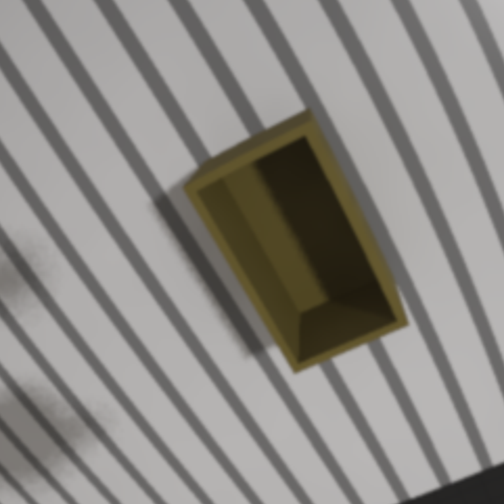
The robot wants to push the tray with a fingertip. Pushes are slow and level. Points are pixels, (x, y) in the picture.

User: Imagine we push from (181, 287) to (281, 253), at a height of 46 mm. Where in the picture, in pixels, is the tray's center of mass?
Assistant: (302, 233)

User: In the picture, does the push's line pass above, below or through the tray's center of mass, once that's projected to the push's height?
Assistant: Through it

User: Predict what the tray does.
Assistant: It slides along with almost no turn.
